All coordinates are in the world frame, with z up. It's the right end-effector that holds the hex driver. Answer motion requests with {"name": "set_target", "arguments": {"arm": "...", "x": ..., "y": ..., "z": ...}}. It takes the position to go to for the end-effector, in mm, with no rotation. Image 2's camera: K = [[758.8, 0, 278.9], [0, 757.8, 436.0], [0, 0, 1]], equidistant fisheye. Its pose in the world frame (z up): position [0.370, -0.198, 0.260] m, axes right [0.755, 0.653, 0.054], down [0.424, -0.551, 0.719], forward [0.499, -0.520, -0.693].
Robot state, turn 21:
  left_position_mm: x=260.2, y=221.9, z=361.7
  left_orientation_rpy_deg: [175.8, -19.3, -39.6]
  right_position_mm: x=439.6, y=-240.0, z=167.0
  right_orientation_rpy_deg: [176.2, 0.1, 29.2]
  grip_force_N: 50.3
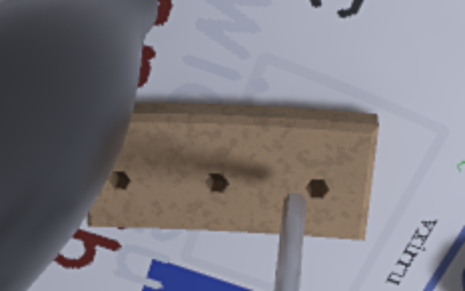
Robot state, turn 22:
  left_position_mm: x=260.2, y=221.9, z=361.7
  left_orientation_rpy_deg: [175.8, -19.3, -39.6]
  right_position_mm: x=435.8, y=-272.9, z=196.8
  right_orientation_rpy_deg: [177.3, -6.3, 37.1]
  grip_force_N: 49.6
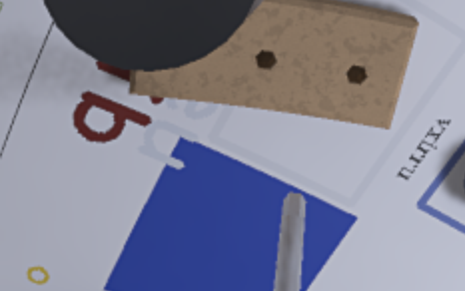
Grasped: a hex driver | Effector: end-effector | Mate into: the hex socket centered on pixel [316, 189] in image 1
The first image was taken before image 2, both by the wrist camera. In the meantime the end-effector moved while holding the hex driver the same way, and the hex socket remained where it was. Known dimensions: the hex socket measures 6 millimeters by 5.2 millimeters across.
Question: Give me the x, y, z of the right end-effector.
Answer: x=435.8, y=-272.9, z=196.8
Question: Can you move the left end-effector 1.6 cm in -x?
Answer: {"name": "set_target", "arguments": {"arm": "left", "x": 244.2, "y": 221.9, "z": 361.7}}
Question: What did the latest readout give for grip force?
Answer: 49.6 N
